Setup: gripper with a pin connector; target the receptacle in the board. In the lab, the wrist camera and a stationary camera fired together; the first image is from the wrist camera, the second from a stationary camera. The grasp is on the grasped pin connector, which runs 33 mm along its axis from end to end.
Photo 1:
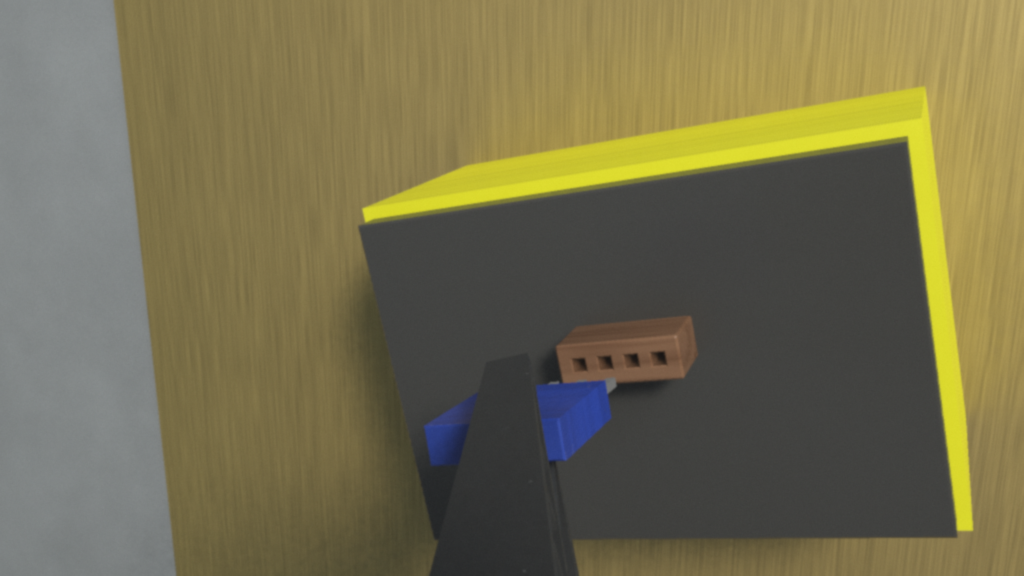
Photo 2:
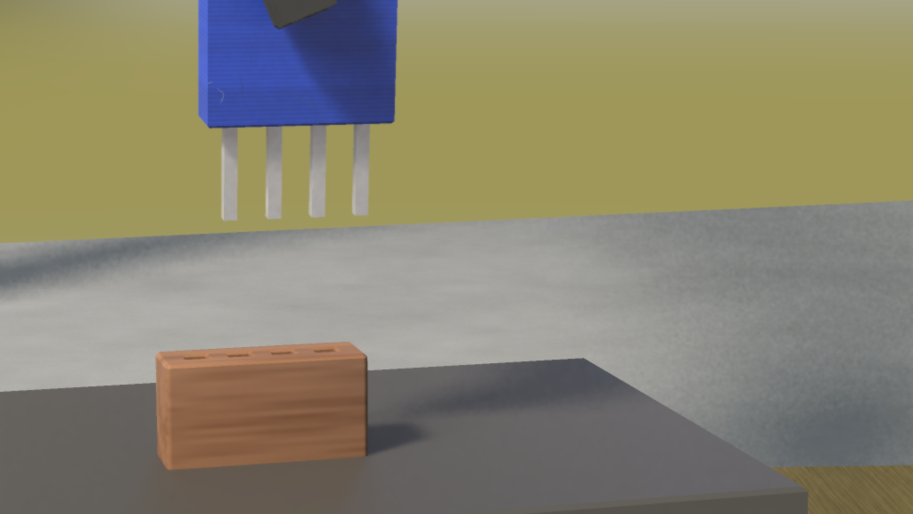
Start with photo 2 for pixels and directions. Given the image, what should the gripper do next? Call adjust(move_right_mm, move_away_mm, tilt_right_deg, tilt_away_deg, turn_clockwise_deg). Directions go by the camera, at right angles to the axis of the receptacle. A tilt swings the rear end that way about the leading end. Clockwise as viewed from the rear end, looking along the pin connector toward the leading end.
adjust(-4.0, 1.2, -1, 6, 0)
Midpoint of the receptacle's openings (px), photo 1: [617, 362]
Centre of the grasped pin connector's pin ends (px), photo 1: [569, 385]
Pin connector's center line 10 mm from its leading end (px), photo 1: [548, 400]
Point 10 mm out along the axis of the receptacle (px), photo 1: [602, 381]
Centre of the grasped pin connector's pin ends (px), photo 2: [295, 216]
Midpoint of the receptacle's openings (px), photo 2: [261, 352]
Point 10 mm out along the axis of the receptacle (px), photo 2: [260, 267]
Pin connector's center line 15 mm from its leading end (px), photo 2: [296, 86]
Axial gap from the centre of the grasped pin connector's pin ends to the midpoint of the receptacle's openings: 16 mm
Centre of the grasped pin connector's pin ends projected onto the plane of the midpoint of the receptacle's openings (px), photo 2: [296, 354]
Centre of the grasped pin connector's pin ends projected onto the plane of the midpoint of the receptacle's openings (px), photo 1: [596, 354]
